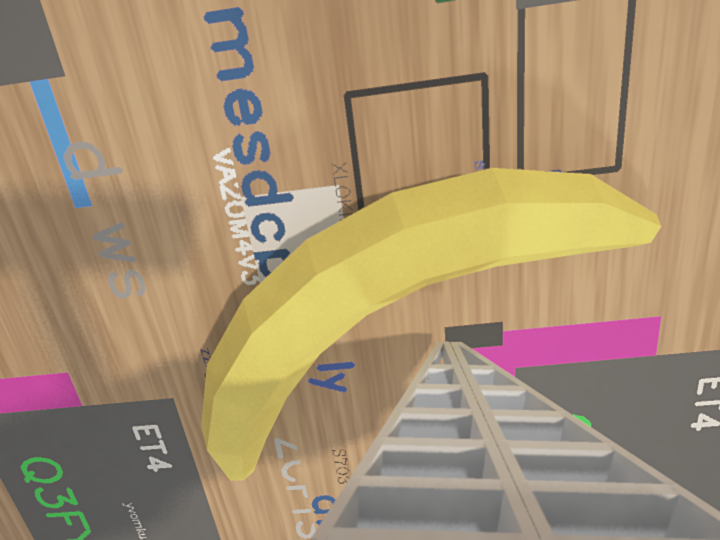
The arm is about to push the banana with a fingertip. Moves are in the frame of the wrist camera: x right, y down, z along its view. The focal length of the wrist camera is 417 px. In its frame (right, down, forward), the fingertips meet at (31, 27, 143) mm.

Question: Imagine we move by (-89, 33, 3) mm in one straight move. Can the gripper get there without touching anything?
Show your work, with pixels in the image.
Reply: Path of the gripper's tip: (449, 347) to (193, 440)
Height above the table: 13 mm to 24 mm
After 59 mm, a finger hits the banana at (276, 400).
Answer: No

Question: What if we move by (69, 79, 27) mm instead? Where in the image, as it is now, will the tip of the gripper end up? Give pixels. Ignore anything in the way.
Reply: (604, 529)

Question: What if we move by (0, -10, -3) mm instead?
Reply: (451, 320)

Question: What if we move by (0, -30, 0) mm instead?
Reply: (449, 260)
